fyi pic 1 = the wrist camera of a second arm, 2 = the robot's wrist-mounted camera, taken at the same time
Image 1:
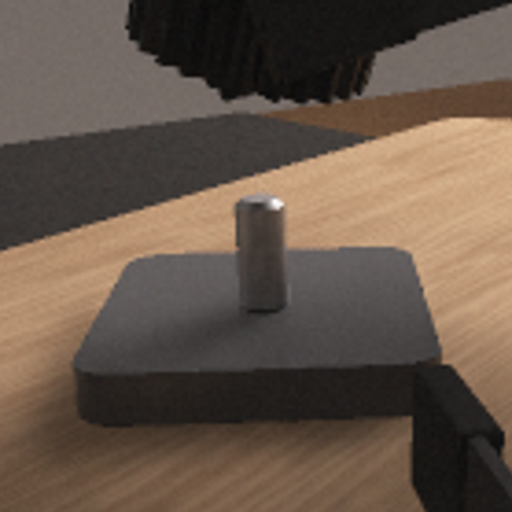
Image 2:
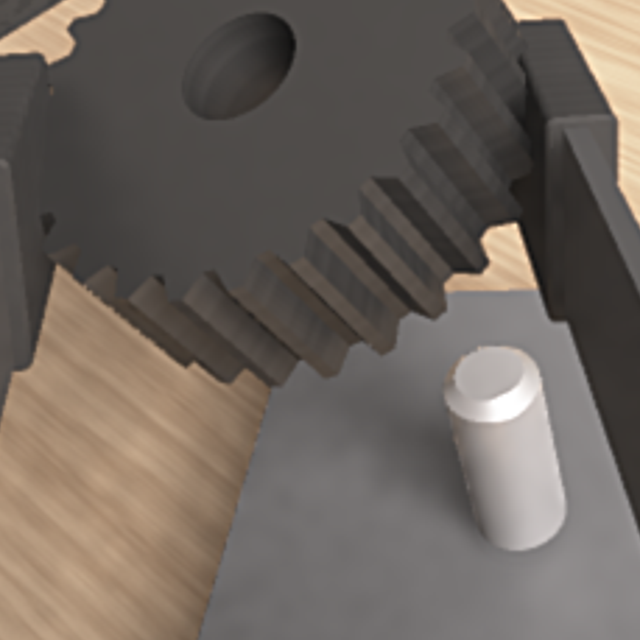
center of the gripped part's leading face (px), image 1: [248, 52]
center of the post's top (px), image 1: [258, 197]
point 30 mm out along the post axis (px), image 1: [252, 84]
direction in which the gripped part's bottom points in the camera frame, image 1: [-0.24, 0.82, 0.52]
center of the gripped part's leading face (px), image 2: [325, 161]
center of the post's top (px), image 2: [489, 373]
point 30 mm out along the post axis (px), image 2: [452, 211]
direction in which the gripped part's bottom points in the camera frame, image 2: [0.39, 0.61, 0.69]
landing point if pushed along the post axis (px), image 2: [385, 376]
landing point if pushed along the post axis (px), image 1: [257, 210]

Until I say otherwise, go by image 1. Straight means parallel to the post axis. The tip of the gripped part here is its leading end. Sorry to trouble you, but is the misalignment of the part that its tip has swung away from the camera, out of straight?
Yes

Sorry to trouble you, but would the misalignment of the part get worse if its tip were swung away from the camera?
Yes

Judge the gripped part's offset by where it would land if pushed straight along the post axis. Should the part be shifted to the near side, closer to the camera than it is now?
No

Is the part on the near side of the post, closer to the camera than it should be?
Yes

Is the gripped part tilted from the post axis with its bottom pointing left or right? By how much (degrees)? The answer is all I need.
15° left

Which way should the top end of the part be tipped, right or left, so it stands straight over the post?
It should be tipped left.
